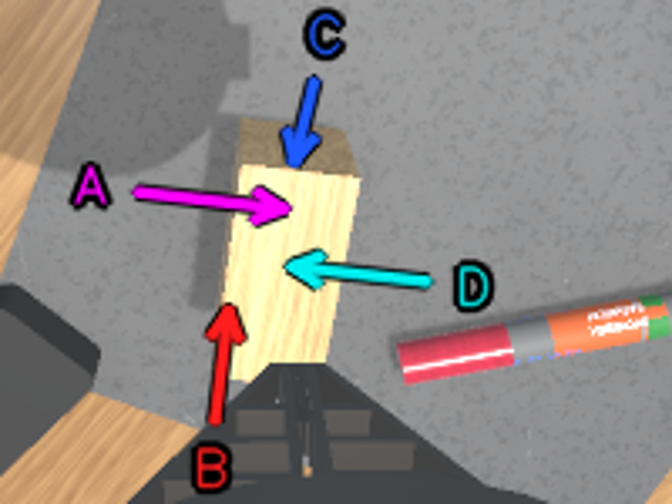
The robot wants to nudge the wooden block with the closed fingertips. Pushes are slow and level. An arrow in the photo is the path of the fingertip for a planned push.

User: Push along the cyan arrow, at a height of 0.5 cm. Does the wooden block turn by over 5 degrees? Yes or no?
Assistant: Yes
